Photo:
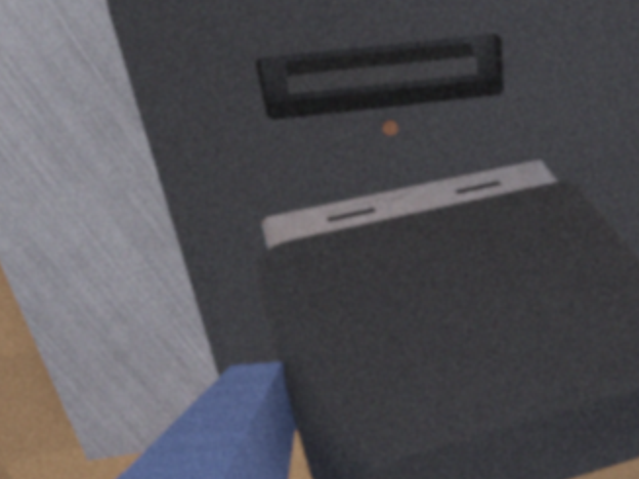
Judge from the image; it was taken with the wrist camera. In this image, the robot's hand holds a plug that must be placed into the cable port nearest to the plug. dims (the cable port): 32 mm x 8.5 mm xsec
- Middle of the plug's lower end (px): (411, 217)
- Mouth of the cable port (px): (383, 77)
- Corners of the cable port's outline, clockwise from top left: (254, 58), (501, 32), (504, 94), (267, 120)
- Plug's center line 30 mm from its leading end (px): (508, 398)
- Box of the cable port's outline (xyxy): [254, 32, 504, 120]
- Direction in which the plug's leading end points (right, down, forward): [-0.36, -0.62, 0.70]
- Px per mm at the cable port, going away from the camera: 7.4
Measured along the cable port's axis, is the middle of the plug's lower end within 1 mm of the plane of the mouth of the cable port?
No
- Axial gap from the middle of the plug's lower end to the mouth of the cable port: 29.8 mm
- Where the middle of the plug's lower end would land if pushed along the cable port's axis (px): (392, 112)
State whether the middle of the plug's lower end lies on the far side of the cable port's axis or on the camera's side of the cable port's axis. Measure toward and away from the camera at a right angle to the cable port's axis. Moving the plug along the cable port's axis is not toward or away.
Far side
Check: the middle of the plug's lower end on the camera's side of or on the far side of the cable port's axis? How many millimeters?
Far side, 5.0 mm
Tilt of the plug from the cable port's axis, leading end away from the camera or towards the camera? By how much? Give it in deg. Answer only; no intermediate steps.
Towards, 6 deg
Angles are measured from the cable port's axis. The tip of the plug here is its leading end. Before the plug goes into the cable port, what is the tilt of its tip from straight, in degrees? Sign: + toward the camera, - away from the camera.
+6°
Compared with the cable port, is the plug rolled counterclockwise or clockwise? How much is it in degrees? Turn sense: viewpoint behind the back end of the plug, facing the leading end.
Clockwise, 1 deg
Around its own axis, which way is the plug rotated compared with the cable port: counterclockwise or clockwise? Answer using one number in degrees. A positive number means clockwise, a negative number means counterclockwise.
1
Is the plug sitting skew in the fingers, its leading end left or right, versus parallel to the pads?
Left
